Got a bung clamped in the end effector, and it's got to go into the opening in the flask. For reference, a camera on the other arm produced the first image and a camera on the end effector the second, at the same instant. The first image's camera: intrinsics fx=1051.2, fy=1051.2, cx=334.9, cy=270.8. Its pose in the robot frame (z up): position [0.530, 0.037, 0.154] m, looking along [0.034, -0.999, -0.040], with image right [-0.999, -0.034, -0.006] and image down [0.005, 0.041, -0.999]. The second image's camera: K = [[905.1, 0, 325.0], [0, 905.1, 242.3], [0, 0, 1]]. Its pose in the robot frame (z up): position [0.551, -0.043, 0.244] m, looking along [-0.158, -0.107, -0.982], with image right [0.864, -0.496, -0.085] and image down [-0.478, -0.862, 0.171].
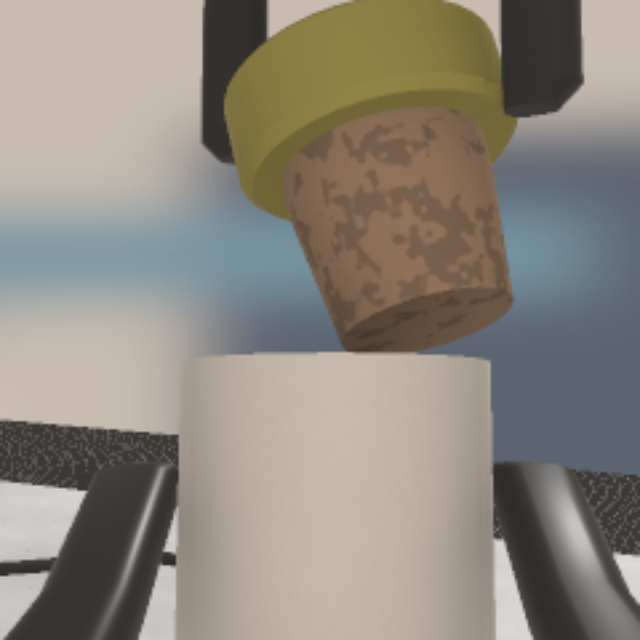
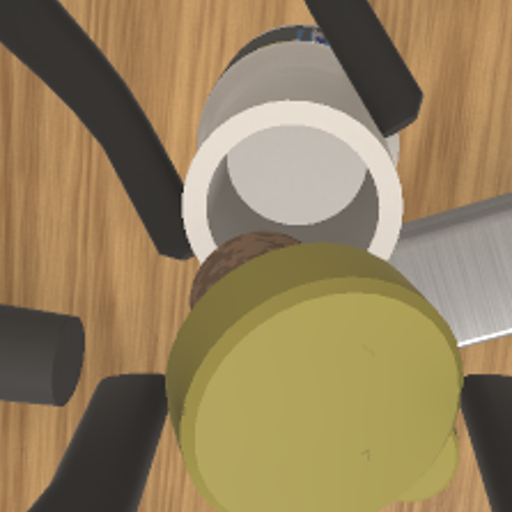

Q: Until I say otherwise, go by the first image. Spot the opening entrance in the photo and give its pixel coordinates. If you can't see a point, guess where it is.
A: [335, 363]
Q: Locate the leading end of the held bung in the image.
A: [427, 323]
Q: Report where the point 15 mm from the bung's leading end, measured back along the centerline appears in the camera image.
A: [385, 174]
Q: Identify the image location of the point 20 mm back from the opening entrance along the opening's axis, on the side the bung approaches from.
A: [335, 126]
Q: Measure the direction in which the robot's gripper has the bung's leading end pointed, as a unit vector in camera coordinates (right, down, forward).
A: [0.23, 0.90, -0.36]
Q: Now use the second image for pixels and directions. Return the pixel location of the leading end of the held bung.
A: [257, 294]
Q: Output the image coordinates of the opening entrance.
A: [292, 210]
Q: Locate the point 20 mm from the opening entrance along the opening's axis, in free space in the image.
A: [287, 273]
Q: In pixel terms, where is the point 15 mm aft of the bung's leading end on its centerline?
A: [296, 359]
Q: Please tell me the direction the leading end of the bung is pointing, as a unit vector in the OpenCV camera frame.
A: [-0.32, -0.38, 0.87]
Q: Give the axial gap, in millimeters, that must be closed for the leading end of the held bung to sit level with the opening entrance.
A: 4 mm
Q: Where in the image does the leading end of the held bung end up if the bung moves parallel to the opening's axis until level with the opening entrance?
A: [259, 282]
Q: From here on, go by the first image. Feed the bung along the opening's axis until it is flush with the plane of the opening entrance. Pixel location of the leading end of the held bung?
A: [428, 366]
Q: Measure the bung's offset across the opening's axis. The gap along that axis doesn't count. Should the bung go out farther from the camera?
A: No
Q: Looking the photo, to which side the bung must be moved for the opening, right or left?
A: Left
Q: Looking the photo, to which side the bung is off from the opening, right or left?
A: Right
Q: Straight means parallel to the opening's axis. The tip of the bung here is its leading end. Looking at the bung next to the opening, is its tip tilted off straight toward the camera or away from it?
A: Its tip is tilted off toward the camera.
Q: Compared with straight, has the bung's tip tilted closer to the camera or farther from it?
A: Closer to the camera.
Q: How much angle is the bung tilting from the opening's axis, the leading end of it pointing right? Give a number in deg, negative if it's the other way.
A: 14
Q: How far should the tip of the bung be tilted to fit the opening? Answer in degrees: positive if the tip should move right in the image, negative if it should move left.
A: -14°
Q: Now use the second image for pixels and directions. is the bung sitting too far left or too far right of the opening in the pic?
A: too far left
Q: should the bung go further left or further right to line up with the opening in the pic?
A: further right
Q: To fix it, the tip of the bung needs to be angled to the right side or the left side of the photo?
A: It needs to be angled to the right side.
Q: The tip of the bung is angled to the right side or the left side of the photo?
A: It is angled to the left side.
